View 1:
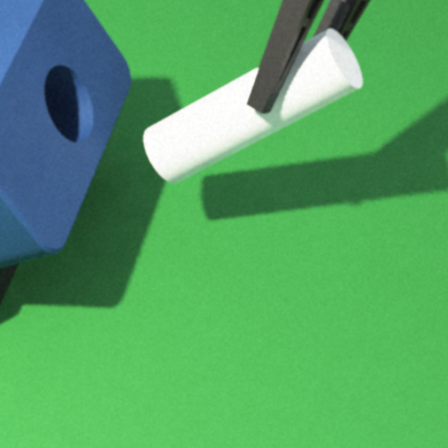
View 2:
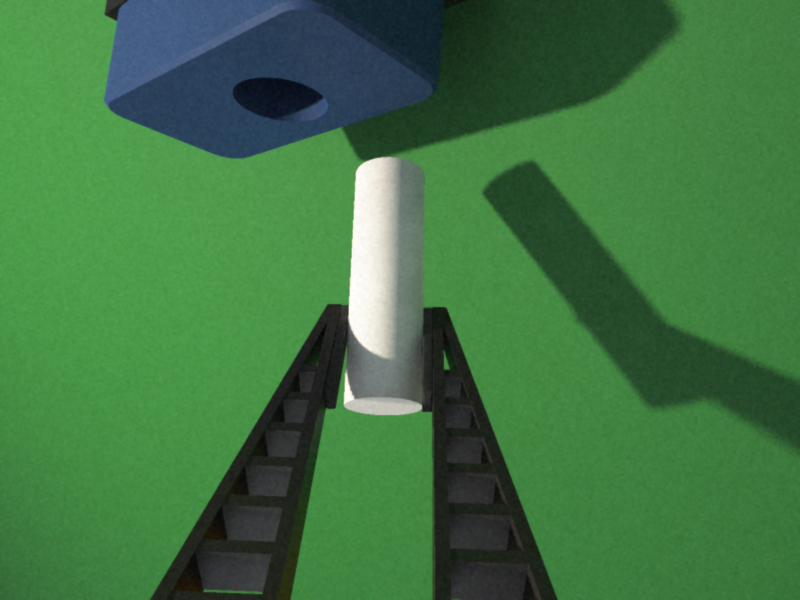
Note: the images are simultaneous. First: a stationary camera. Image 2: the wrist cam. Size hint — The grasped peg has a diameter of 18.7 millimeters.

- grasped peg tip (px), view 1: (163, 155)
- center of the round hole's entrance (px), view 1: (69, 103)
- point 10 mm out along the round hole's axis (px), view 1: (96, 94)
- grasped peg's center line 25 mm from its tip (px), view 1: (231, 118)
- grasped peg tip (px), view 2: (390, 176)
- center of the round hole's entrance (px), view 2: (280, 100)
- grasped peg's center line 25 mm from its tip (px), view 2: (387, 259)
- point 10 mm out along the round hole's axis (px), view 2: (276, 138)
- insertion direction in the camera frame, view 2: [0.07, -0.98, 0.19]
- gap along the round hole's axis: 10 mm
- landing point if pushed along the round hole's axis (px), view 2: (393, 140)
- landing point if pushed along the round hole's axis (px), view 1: (134, 163)
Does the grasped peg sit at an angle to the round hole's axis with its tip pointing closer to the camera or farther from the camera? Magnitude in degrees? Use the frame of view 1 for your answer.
5° closer
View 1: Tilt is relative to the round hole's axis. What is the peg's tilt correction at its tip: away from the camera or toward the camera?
The tip needs 5° away from the camera.
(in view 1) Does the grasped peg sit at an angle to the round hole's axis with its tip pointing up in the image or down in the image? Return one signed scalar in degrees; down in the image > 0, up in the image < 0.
+10
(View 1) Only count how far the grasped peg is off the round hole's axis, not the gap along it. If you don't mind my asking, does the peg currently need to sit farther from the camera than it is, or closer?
closer
